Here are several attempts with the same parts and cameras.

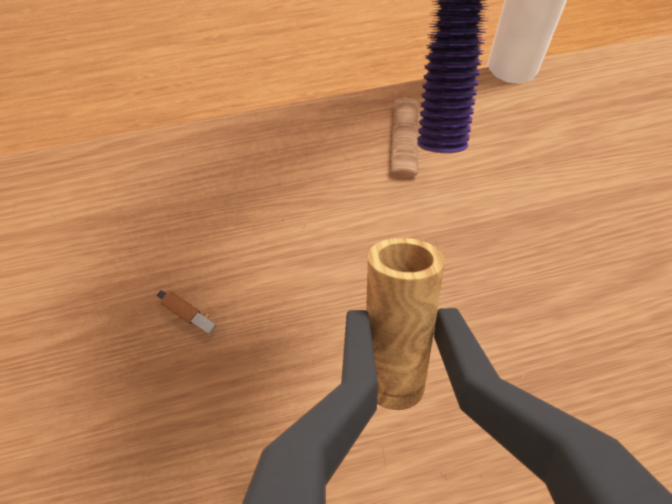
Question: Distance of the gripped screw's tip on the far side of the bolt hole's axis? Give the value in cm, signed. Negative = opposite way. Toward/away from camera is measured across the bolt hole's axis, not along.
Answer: 1.15
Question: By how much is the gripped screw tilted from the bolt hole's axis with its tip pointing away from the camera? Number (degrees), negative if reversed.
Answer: 0
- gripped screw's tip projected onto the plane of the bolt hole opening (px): (430, 236)
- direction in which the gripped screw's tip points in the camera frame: [0.02, 0.85, 0.53]

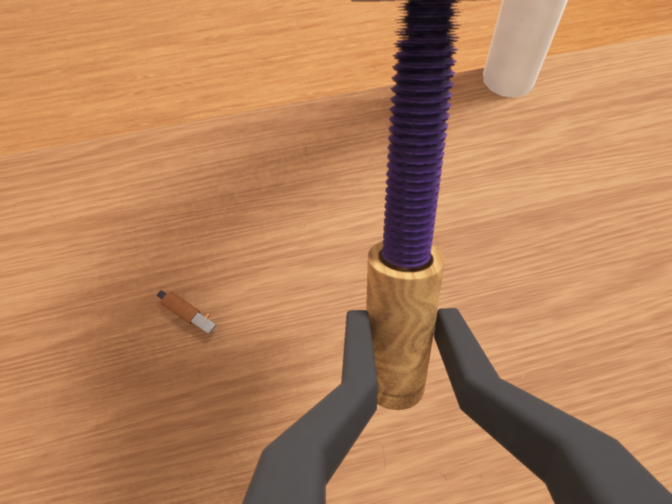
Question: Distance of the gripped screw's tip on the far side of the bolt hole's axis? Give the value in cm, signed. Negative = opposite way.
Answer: 0.00
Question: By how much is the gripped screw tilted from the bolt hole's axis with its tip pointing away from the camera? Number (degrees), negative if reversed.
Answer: 0
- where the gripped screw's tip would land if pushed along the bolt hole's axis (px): (405, 256)
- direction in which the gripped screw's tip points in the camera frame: [0.02, 0.85, 0.53]

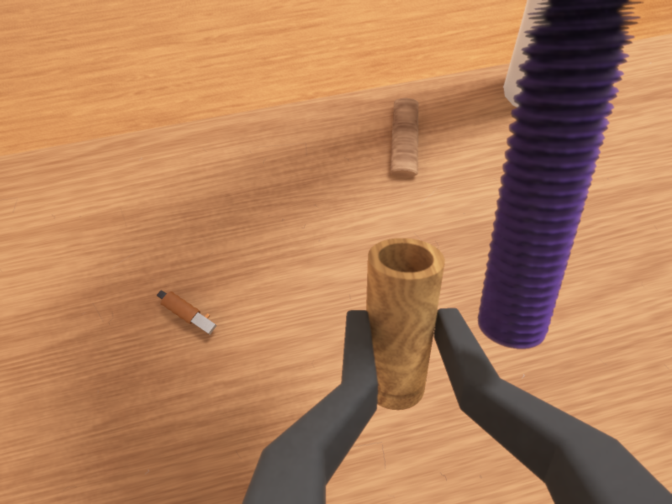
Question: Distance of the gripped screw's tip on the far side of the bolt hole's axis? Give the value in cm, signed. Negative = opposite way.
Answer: -2.03
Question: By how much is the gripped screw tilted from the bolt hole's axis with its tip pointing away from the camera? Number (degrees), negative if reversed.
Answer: 1
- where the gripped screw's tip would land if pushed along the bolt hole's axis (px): (508, 334)
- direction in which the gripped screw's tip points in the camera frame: [0.07, 0.84, 0.53]

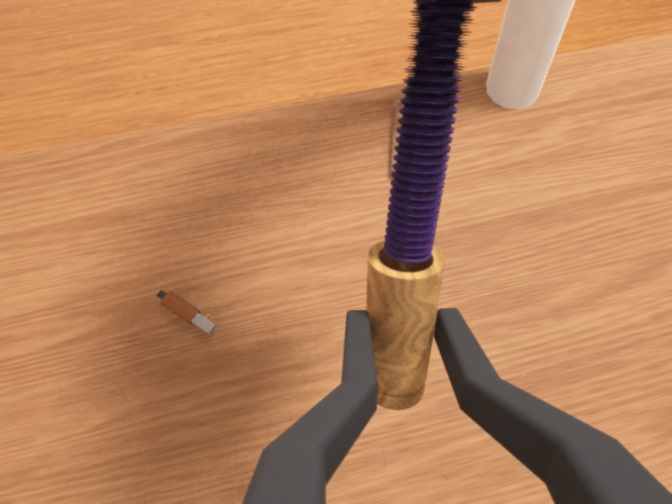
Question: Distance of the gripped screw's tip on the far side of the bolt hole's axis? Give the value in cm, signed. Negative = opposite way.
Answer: -0.01
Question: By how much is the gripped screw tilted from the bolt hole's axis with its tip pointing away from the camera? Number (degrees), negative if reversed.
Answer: -4
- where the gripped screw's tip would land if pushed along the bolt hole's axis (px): (406, 257)
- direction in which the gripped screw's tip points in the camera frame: [-0.04, 0.88, 0.47]

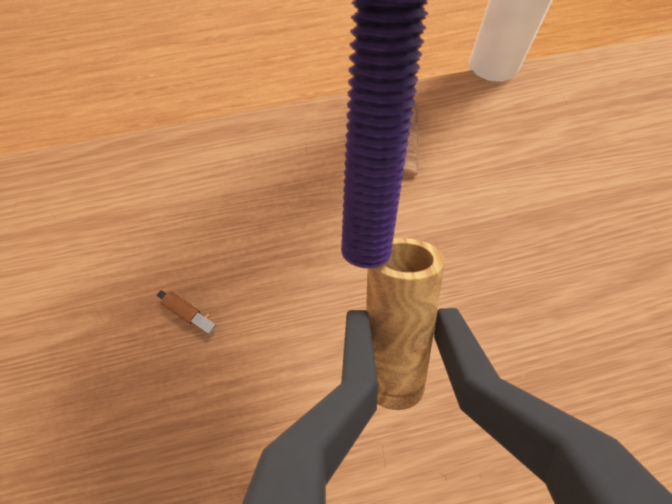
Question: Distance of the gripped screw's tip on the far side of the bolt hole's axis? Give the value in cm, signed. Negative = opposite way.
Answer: -0.45
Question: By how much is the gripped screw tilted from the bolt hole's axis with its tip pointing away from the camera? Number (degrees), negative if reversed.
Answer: 8
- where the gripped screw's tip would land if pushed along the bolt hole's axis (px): (365, 264)
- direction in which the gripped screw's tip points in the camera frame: [-0.03, 0.76, 0.64]
